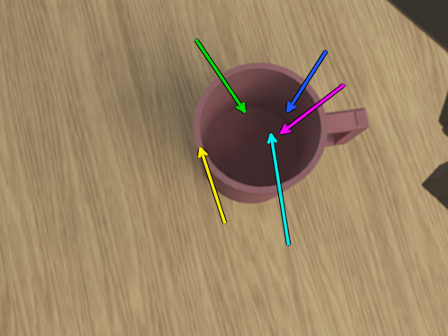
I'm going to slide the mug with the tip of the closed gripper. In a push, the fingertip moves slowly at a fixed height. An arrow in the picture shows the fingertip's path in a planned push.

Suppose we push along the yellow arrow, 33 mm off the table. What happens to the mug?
It slides, and turns clockwise by about 40° (seen from above).
